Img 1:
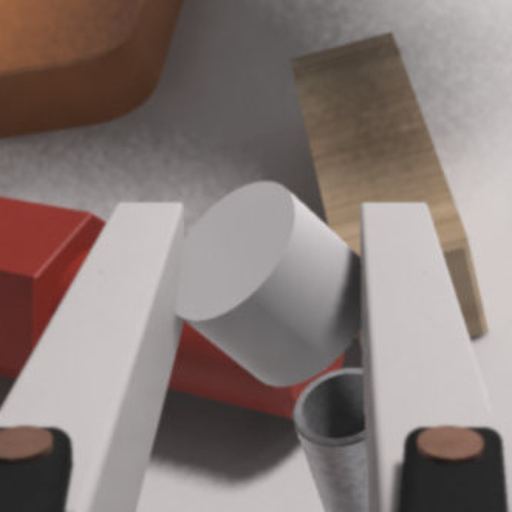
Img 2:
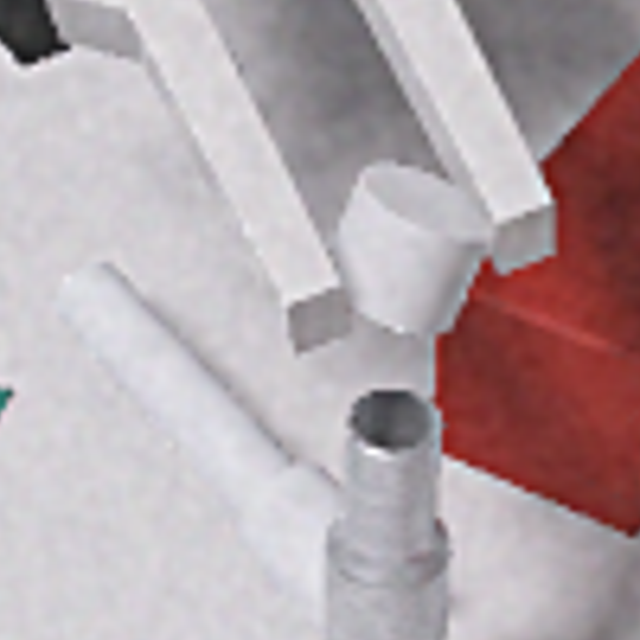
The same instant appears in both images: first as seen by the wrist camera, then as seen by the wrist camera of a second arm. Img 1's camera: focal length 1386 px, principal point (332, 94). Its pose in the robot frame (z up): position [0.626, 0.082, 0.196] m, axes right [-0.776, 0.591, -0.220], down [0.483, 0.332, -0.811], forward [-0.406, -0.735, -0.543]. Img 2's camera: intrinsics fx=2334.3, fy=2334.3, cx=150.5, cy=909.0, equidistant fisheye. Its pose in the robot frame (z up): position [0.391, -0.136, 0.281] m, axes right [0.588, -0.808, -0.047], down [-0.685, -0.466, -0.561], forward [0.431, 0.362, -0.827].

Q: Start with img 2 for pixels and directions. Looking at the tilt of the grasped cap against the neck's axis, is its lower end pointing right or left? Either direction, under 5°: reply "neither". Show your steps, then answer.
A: Lower end at (386, 297)
10 mm back along its center line: (417, 228)
If it were straight, that would be at (388, 234)
The difference has a component of 28.7 px right
At about 8.39 px/mm, that's 28.7 / 8.39 = 3.4 mm
Its back end leans asin(3.4 / 10) = 20° that way, so its lower end points left
=> left
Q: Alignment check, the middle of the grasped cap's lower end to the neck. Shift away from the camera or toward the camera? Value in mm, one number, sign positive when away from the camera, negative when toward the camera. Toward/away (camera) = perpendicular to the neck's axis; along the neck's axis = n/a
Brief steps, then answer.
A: Img 2: lower end at (386, 297), neck at (393, 421)
Img 1: lower end at (310, 317), neck at (343, 405)
Let g be the gap along the axis, d the offset away from img 2's camera, and s the offset to the right in img 2
s ≈ -1.5 mm
In img 2 it looks 15.2 mm out along the axis: 0.72 g + 0.69 d = 15.2
In img 1 it looks 10.1 mm out along the axis: 0.71 g - 0.58 d + 0.4 s = 10.1
Solving: g = 17.9 mm, d = 3.4 mm
=> -3.4
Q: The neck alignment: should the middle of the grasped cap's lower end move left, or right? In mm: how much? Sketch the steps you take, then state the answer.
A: Lower end at (386, 297), neck at (393, 421)
Gap along the axis ≈ 17.9 mm
Pushed straight on, it lands at (382, 402)
Its miss has a component of 12.0 px left
Scale that way ≈ 7.89 px/mm
Offset = 12.0 / 7.89 = 1.5 mm
=> right, 1.5 mm
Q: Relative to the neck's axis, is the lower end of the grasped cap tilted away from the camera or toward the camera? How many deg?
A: toward, 15°
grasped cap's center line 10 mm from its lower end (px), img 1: (253, 268)
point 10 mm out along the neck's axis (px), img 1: (324, 345)
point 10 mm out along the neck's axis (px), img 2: (396, 363)
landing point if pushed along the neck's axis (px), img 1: (344, 427)
